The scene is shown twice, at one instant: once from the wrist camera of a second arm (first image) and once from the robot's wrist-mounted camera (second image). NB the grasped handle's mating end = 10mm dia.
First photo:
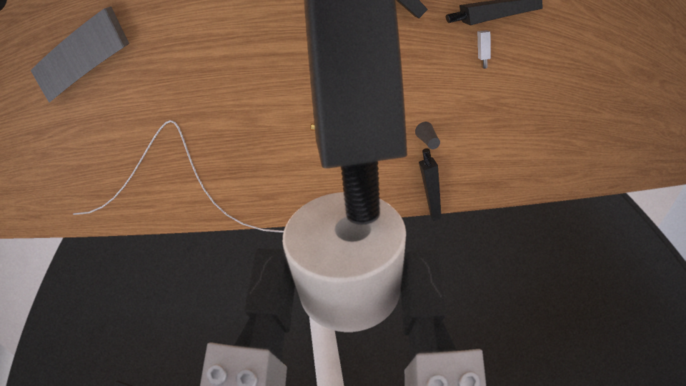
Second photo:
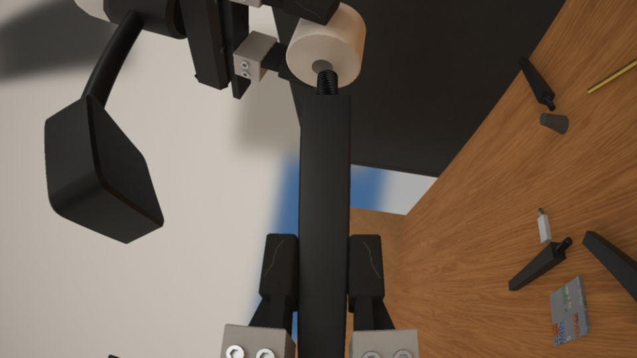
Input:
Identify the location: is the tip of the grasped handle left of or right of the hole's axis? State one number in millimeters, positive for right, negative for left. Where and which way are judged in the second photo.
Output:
3.2

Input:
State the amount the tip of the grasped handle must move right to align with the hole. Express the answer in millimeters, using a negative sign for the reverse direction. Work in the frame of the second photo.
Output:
-3.2

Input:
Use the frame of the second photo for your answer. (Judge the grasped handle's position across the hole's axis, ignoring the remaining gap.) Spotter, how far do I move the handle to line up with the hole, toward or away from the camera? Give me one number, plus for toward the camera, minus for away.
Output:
+2.9 mm

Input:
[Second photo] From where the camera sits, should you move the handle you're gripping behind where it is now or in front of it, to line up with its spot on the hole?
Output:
In front

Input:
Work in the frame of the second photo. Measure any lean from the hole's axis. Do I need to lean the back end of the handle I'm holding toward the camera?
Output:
No.

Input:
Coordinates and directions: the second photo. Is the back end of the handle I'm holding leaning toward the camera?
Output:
Yes.

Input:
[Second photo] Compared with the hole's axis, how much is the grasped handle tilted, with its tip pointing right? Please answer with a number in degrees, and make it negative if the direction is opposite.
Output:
-8.5

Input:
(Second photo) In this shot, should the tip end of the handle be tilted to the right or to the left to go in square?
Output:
It should be tilted to the right.
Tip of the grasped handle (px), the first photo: (363, 215)
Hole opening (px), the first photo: (353, 228)
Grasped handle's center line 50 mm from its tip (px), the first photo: (348, 31)
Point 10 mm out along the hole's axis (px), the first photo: (351, 201)
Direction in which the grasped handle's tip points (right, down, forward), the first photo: [0.08, 0.85, 0.51]
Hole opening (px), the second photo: (322, 67)
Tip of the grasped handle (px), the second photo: (327, 76)
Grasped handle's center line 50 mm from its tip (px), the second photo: (325, 169)
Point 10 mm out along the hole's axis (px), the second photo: (318, 82)
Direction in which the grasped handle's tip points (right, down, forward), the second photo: [0.02, -0.90, 0.44]
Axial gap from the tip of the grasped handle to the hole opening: 1.9 mm
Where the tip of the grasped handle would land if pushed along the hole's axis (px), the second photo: (328, 73)
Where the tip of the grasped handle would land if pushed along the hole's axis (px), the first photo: (363, 220)

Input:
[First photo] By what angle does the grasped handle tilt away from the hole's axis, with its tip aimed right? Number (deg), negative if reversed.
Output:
1.1

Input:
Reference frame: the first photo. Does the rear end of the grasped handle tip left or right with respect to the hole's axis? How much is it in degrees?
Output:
Left, 1.1°
